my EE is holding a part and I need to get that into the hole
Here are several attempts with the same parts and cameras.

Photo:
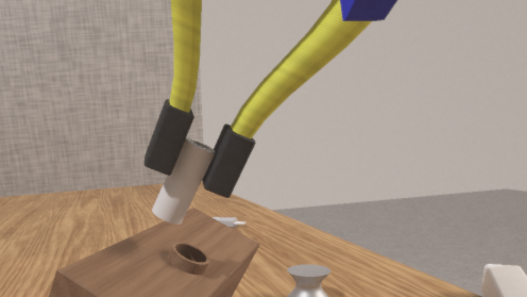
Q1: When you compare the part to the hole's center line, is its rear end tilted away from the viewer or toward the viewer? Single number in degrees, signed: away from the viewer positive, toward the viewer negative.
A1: 2

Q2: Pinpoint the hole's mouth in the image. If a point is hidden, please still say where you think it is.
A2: [191, 253]

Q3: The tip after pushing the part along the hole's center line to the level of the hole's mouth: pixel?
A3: [156, 240]

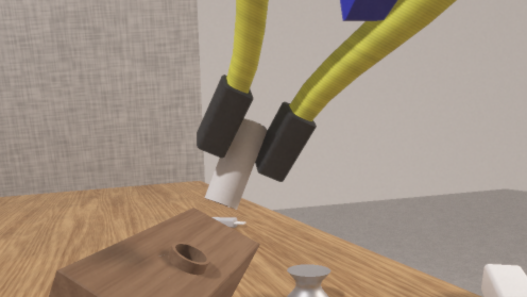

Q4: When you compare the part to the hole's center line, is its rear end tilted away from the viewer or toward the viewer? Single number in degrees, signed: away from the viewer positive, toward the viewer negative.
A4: 17

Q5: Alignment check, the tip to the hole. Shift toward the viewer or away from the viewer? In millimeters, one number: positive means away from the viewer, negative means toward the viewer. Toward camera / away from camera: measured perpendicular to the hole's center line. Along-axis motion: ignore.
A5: 6

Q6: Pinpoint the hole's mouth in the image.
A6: [191, 253]

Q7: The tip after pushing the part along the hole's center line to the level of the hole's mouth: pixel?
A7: [193, 261]

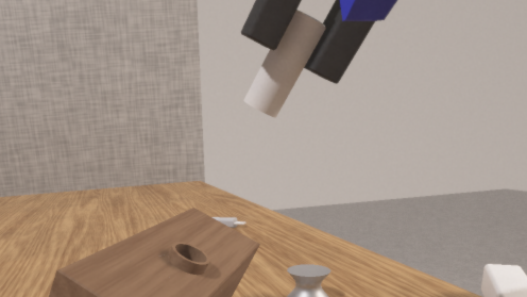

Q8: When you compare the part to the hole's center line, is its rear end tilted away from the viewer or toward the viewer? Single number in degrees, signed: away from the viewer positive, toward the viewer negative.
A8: -1

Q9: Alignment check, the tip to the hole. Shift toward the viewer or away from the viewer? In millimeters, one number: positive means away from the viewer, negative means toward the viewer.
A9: 1

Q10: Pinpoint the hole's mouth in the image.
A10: [191, 253]

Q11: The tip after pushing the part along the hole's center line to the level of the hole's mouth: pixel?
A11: [191, 254]
